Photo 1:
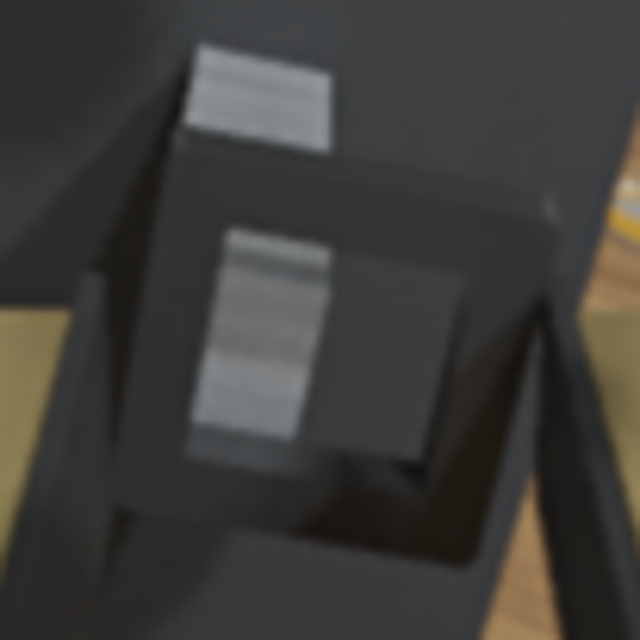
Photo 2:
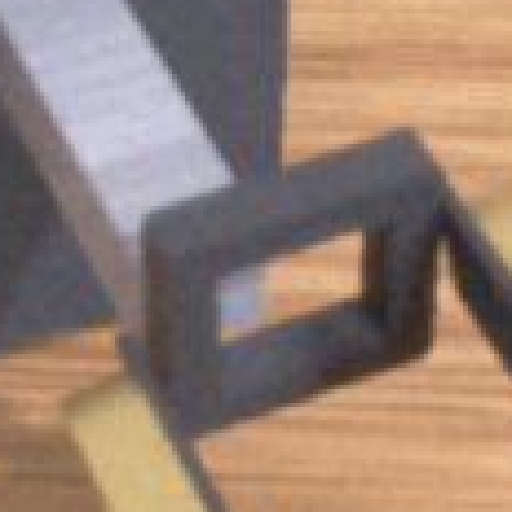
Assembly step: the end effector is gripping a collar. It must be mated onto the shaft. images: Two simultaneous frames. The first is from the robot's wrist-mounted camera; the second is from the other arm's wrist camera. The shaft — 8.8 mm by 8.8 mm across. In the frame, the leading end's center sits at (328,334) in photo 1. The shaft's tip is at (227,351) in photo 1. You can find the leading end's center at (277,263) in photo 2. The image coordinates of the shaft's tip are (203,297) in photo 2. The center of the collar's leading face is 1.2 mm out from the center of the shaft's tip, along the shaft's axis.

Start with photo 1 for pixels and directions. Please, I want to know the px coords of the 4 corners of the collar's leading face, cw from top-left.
(174,119), (557,193), (469,532), (112,467)
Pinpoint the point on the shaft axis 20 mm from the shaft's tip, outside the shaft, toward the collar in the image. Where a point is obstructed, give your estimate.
(210,524)
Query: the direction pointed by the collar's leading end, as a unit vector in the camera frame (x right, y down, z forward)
[0.00, -0.43, 0.90]
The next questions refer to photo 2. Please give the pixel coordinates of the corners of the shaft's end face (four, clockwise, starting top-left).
(142,273), (265,234), (262,320), (143,359)
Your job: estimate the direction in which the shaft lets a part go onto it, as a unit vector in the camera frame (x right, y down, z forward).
[-0.40, -0.65, 0.64]
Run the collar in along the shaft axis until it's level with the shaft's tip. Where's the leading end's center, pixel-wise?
(270,251)
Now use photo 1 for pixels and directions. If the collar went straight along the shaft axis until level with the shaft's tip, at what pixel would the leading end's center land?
(328,325)
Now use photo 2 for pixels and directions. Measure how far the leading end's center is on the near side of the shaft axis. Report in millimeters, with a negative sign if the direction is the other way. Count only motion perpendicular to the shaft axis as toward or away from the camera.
0.7
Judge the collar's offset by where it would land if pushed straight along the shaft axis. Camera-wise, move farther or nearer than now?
Farther
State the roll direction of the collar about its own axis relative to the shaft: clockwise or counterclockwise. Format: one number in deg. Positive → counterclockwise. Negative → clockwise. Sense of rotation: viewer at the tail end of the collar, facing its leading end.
2
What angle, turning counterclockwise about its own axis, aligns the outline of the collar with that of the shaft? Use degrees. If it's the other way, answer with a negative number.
-2
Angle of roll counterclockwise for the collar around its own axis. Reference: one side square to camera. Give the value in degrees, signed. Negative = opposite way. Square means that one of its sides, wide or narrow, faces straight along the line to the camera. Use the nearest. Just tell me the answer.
-20
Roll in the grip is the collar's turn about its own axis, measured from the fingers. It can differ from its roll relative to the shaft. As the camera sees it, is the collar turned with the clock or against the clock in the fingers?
with
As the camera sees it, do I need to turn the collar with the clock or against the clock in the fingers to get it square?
against
